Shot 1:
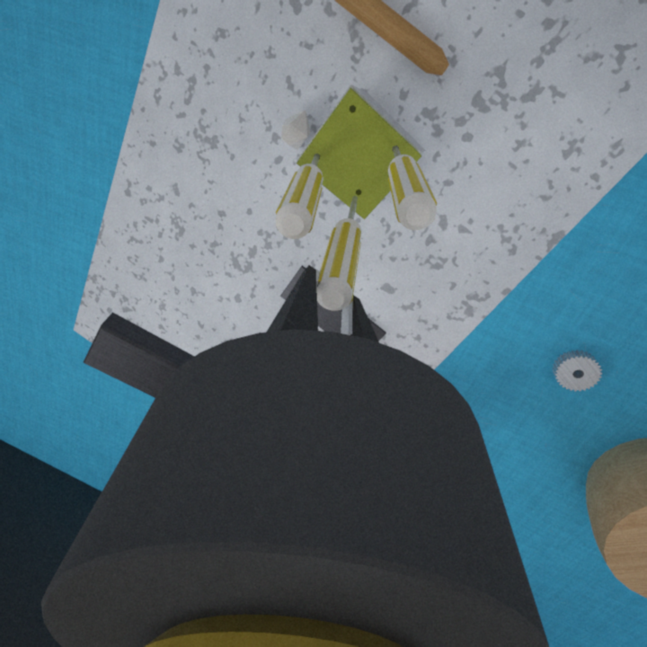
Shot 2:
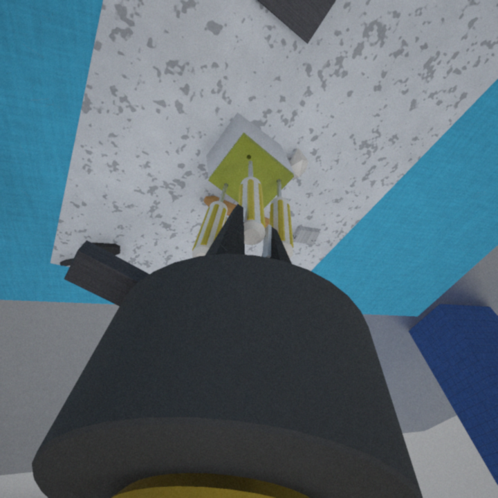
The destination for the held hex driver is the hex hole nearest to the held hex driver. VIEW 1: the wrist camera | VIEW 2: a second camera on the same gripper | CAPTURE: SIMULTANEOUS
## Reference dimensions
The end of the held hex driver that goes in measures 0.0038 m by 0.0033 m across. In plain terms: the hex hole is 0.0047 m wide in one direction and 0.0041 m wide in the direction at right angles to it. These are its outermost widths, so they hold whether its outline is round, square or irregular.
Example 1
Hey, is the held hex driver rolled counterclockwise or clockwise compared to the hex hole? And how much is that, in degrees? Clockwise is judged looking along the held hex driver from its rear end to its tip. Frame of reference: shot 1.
Unclear from this view: probably between 17° clockwise and 25° counterclockwise. I'd look again from closer, or from another side.

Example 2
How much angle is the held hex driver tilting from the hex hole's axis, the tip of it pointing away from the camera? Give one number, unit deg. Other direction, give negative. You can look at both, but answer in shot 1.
-1

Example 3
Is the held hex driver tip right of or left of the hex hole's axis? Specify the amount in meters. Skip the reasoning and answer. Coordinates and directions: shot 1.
left, 0.002 m

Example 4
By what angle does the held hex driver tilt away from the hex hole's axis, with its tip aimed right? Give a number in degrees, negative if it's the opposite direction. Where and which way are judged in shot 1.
4

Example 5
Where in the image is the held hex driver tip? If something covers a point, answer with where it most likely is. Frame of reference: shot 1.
(355, 198)

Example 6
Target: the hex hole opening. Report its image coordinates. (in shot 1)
(358, 192)

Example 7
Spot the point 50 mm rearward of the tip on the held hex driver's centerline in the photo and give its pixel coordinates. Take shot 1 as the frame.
(348, 227)

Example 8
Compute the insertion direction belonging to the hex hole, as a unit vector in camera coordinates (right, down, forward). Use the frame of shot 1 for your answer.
[0.07, -0.58, 0.81]

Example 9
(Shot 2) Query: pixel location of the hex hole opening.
(248, 157)

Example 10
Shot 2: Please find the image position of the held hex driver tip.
(250, 162)

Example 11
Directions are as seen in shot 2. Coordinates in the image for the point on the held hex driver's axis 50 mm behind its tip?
(250, 184)

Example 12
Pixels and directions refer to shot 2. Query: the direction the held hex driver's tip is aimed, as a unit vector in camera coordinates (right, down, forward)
[0.00, -0.56, 0.83]

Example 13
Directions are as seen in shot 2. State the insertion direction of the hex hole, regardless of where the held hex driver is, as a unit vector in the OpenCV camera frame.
[0.07, -0.57, 0.82]

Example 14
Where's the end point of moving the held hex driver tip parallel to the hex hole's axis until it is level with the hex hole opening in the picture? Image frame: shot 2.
(251, 157)

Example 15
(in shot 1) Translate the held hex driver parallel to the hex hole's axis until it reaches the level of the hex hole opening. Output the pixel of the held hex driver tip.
(355, 191)
